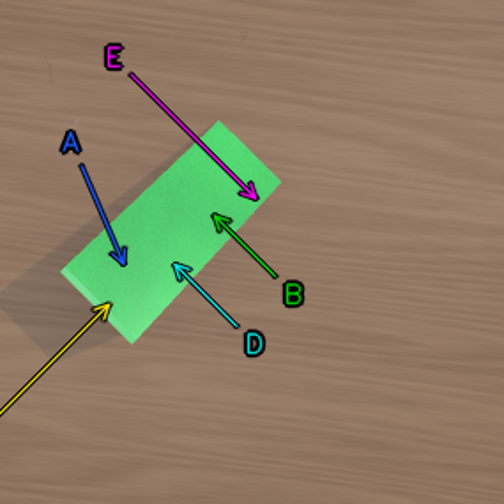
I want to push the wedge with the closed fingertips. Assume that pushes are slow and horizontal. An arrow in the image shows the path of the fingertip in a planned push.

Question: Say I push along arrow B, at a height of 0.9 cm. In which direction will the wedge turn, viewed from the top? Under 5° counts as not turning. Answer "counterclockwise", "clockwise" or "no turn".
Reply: counterclockwise
